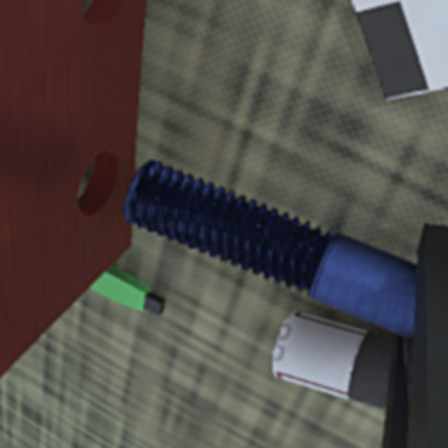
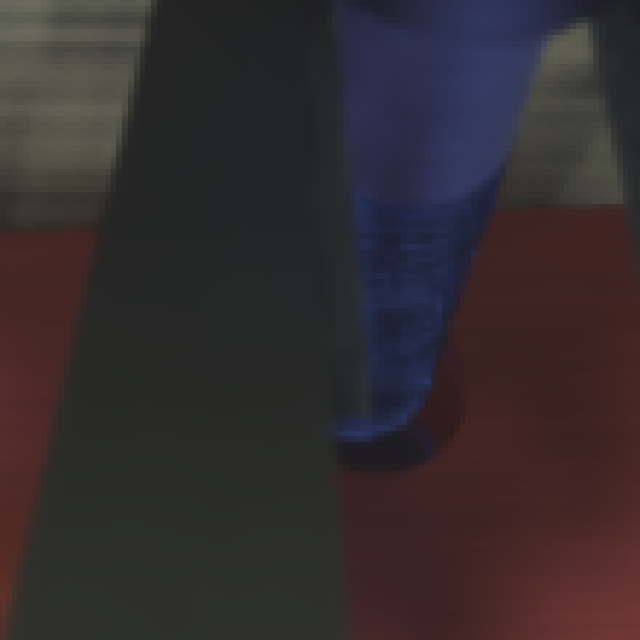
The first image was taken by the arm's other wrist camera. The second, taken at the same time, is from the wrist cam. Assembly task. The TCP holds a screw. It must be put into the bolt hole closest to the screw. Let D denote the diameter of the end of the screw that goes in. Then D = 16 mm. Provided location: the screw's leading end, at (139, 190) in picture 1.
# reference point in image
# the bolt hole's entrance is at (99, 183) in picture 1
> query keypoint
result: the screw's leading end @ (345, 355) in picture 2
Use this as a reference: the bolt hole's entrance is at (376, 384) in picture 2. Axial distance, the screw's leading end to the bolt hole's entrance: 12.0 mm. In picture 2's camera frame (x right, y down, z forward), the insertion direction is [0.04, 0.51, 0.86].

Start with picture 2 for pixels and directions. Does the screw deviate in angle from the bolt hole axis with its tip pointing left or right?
left

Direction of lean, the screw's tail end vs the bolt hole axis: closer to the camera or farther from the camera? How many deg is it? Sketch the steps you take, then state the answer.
If it were straight, the screw would be seen about 19° from end-on
It's seen about 24° from end-on
Its tail end leans 24 - 19 = 5° farther from the camera, so its tip points closer to the camera
Answer: farther, 5°

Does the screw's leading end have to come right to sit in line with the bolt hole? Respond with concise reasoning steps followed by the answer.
Tip at (345, 355), bolt hole at (376, 384)
Gap along the axis ≈ 12.0 mm
Pushed straight in, it lands at (339, 398)
Its miss has a component of 34.0 px left
Scale that way ≈ 11.12 px/mm
Offset = 34.0 / 11.12 = 3.1 mm
Answer: yes
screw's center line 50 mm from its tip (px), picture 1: (346, 274)
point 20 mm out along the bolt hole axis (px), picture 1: (171, 212)
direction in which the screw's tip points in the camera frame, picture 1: [-0.92, -0.38, 0.08]
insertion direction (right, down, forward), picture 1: [-0.92, -0.37, 0.17]
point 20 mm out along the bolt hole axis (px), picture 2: (388, 309)
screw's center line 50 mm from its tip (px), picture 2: (417, 74)
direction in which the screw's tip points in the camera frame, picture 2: [-0.02, 0.57, 0.82]
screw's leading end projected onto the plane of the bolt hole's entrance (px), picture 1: (96, 173)
